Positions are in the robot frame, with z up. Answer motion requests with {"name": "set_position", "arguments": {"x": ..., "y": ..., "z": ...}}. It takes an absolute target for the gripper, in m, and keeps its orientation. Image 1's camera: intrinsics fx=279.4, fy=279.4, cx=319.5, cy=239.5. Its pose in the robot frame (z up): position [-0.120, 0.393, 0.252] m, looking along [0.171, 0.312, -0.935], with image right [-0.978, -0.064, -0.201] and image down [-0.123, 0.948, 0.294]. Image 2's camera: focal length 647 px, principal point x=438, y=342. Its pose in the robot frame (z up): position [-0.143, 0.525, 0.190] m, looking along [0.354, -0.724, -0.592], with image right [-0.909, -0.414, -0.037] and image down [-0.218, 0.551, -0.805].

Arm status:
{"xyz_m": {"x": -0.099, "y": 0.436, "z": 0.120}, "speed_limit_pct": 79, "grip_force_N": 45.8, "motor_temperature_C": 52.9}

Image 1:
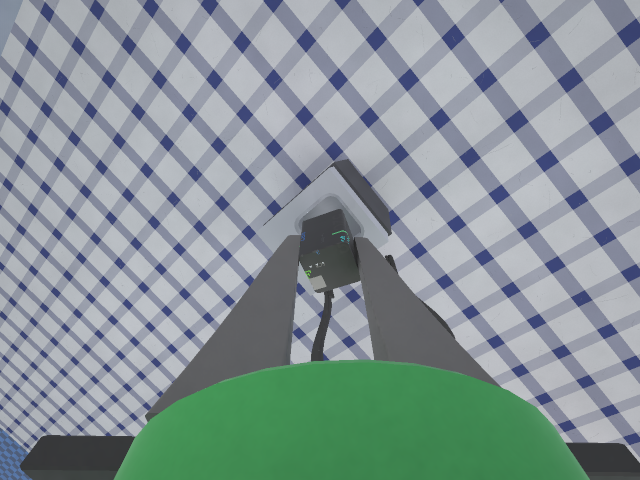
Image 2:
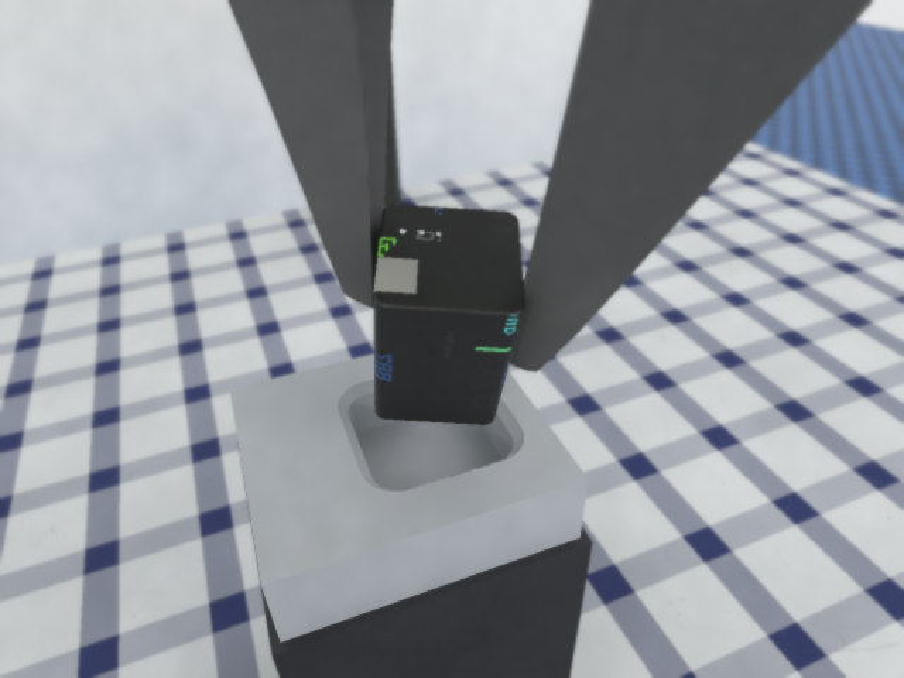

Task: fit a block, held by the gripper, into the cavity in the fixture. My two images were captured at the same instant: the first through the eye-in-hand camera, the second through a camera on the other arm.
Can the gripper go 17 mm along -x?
{"name": "set_position", "arguments": {"x": -0.116, "y": 0.436, "z": 0.120}}
